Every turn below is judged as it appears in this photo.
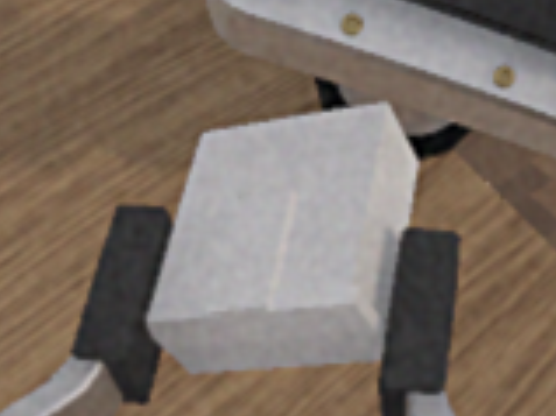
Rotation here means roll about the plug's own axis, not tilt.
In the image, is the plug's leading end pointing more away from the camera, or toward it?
away
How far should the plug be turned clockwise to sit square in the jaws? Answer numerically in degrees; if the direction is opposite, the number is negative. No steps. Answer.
19
